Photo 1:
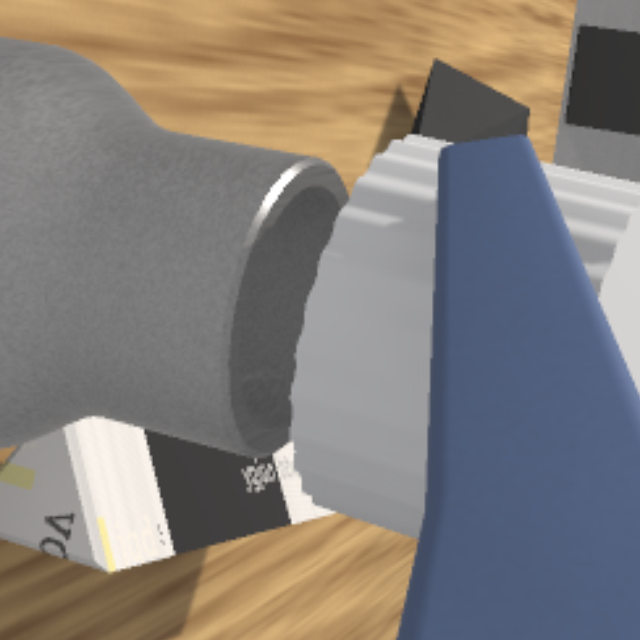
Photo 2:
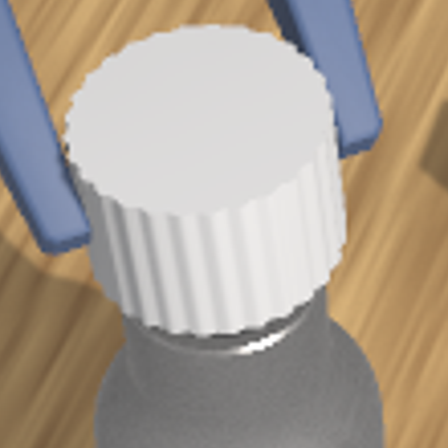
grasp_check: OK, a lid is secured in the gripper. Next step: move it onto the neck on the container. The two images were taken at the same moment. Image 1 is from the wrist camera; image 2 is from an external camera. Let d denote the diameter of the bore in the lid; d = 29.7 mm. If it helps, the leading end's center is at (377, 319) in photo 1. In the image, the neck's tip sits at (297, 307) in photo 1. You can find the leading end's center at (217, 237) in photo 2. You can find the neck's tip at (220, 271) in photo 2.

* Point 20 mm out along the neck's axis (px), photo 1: (503, 353)
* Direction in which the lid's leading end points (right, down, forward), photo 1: [-0.90, -0.18, 0.39]
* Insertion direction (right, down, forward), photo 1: [-0.91, -0.14, 0.38]
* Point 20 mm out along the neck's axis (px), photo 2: (208, 171)
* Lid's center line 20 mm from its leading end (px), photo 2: (199, 131)
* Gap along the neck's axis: 8 mm
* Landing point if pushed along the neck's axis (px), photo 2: (222, 275)
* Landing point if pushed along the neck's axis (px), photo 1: (300, 302)
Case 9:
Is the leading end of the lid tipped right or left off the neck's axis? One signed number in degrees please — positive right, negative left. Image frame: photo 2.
1.8
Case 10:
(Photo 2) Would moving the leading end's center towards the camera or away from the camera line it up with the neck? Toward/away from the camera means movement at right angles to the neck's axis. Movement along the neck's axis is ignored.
Away
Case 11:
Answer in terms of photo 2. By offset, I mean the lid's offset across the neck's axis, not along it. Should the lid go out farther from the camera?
Yes
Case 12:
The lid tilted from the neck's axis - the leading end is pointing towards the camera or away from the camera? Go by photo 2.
Towards
